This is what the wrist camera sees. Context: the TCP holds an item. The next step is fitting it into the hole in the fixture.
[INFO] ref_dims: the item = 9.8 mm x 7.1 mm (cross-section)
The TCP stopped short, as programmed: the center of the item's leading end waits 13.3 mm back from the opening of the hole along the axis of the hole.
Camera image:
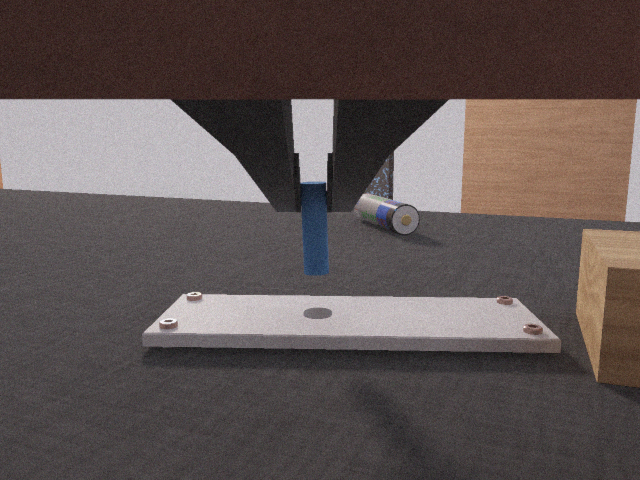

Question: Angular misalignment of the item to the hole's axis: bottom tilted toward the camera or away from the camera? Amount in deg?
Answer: 0°

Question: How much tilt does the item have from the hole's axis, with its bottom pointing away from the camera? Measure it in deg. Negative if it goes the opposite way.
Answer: 0

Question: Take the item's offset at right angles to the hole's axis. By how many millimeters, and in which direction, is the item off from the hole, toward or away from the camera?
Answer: 3 mm toward the camera

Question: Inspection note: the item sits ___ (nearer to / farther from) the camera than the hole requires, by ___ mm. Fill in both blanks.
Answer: Nearer to, 3 mm

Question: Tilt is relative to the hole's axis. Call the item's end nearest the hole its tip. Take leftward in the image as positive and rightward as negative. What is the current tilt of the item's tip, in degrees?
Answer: -2°

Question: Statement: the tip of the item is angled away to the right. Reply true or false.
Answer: true

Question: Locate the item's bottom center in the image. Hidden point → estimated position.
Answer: [316, 271]

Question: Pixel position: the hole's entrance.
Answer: [317, 313]

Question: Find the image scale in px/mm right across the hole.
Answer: 3.4

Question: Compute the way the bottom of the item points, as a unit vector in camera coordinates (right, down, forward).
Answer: [0.04, 0.98, 0.18]

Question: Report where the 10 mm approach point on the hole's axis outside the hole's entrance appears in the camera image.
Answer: [317, 280]

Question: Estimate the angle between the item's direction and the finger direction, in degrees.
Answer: 56°

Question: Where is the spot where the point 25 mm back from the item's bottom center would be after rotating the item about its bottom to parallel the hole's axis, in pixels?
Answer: [316, 183]

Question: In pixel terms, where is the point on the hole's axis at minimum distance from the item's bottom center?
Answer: [317, 269]

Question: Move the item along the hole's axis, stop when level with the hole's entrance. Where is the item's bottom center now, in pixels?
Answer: [316, 316]
